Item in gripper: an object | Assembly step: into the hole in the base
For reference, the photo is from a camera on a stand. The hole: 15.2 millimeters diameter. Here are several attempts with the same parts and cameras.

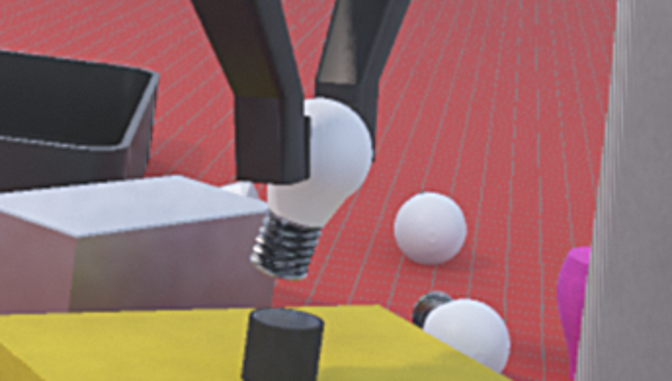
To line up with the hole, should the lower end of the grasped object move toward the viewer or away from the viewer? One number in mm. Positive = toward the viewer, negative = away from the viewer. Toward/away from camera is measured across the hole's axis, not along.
1.7
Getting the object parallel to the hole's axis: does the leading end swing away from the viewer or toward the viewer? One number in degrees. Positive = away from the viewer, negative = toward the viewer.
-5

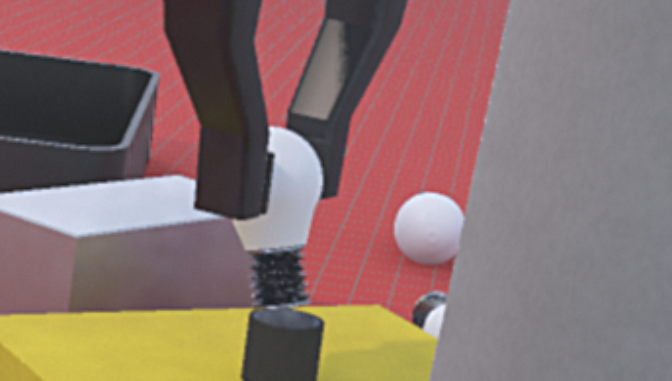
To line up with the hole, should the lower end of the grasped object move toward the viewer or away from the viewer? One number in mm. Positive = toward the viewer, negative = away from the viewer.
0.6
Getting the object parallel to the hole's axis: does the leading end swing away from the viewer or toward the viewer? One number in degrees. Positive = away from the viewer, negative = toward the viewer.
10

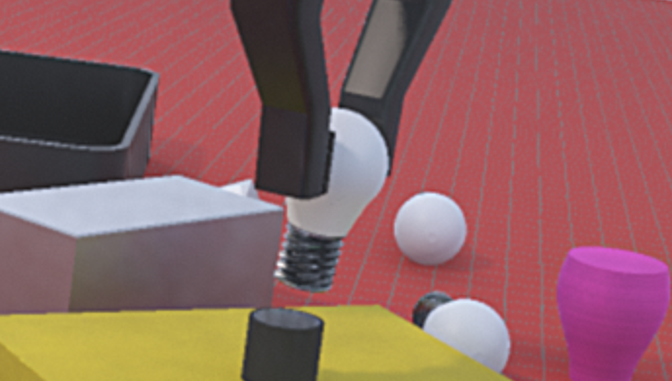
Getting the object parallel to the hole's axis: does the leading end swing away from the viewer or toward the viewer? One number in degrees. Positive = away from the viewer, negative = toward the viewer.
-3

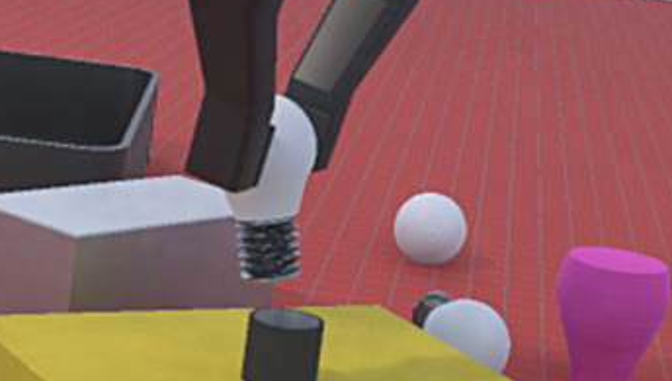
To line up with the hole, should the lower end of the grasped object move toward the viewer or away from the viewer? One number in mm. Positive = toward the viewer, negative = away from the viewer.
-11.1
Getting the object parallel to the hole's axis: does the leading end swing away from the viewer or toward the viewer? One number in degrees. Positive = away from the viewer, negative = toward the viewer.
3

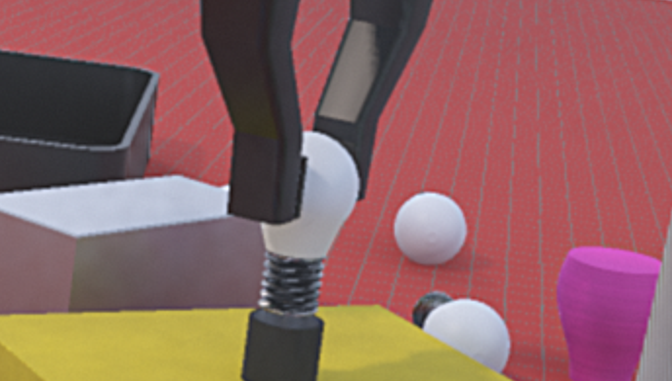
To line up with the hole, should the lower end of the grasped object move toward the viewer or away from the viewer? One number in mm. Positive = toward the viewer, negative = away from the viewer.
0.0
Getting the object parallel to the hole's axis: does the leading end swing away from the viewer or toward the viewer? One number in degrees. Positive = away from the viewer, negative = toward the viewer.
0

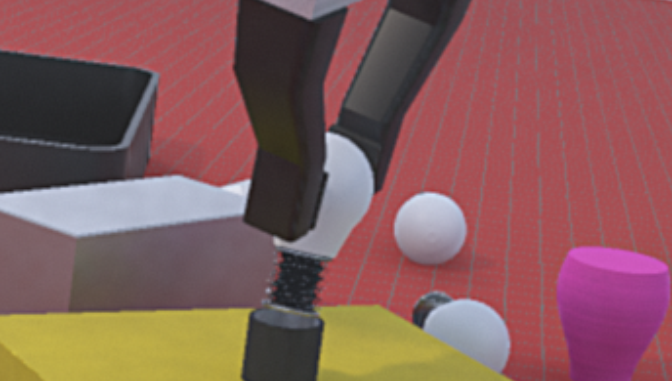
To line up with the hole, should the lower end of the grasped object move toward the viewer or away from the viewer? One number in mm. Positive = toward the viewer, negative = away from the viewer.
-5.7
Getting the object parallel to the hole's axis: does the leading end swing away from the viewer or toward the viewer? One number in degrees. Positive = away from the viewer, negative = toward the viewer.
13

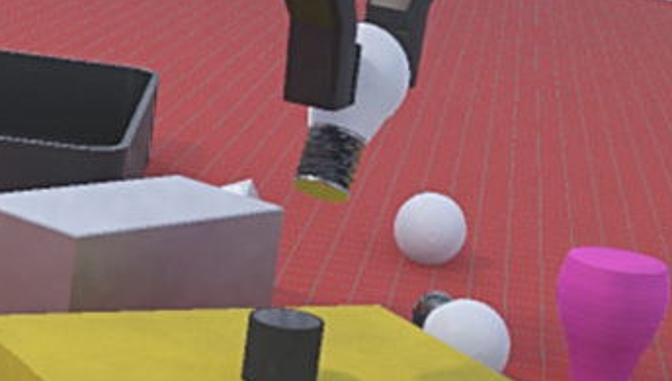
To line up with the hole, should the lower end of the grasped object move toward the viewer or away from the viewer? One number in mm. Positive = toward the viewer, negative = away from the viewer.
-2.1
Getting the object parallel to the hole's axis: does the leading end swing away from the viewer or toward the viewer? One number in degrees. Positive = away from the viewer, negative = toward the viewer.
28

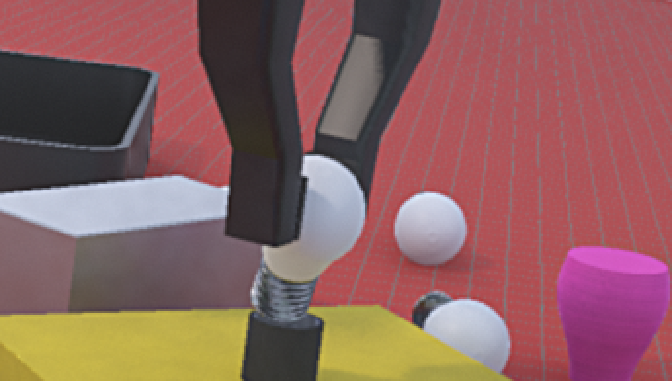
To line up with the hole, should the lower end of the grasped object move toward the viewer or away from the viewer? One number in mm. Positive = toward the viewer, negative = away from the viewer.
0.9
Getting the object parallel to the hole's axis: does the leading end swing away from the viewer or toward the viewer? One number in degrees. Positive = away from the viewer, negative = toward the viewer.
-29
